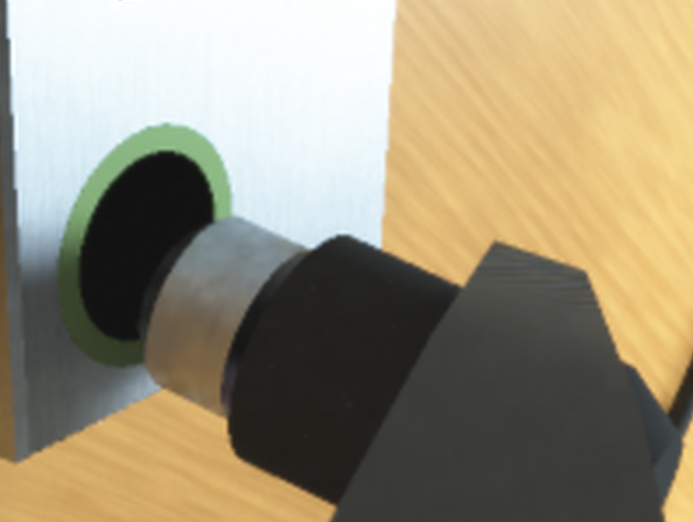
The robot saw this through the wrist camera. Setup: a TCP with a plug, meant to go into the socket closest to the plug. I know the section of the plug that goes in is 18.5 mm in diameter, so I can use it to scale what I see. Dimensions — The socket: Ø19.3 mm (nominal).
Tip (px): (179, 291)
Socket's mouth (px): (149, 246)
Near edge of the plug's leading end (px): (149, 282)
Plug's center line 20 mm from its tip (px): (353, 374)
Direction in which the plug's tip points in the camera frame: [-0.89, -0.41, 0.18]
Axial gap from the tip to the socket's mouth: 2.4 mm
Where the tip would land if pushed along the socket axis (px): (160, 284)
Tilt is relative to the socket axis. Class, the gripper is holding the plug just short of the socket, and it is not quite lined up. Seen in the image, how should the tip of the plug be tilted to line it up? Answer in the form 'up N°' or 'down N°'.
down 5.1°
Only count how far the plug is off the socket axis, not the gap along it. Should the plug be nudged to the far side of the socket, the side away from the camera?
No
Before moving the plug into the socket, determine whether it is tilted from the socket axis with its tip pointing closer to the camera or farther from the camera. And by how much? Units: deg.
Closer, 10.8°
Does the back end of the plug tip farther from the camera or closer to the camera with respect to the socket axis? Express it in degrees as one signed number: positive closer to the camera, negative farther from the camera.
-10.8
